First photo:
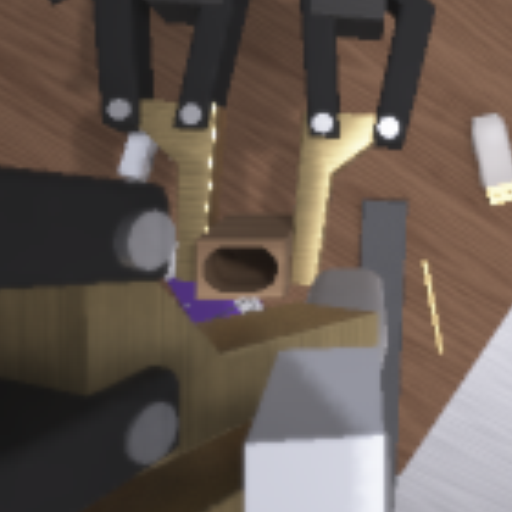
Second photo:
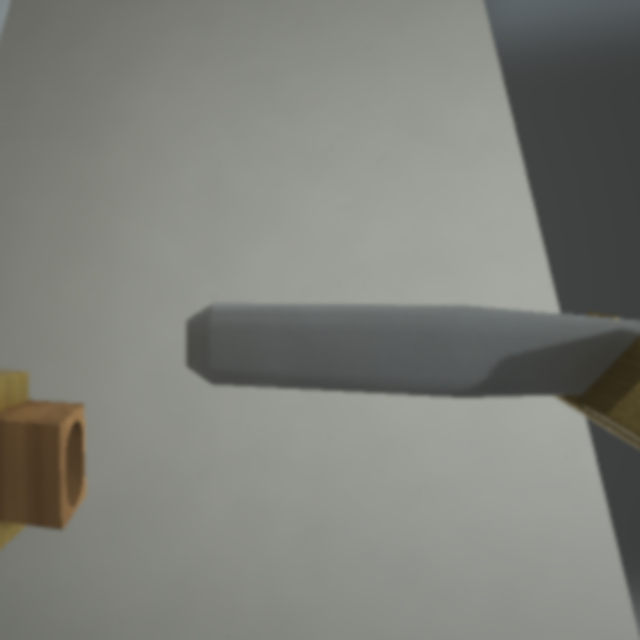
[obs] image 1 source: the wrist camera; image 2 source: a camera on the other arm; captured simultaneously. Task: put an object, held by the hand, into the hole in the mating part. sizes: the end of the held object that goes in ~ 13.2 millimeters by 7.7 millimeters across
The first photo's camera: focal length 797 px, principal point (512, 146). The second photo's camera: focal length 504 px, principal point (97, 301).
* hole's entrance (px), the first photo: (240, 269)
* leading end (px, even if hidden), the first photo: (347, 284)
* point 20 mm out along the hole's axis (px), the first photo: (224, 290)
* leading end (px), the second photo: (187, 343)
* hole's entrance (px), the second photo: (75, 463)
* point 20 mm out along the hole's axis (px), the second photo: (189, 475)
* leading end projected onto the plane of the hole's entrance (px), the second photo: (71, 339)
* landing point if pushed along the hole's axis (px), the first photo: (349, 265)
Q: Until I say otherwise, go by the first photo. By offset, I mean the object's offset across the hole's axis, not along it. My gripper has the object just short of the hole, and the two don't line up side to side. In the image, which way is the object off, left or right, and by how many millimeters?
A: Right, 22.4 mm
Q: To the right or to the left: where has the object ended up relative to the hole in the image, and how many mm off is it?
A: To the right, 22.4 mm
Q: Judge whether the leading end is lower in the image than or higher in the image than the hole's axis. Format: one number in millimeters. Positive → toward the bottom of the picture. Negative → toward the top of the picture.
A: -0.1
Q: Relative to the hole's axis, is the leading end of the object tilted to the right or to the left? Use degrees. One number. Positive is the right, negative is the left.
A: 0
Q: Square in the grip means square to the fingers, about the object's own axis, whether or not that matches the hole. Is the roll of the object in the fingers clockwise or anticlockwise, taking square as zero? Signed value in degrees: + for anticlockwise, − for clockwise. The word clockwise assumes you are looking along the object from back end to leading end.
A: 0
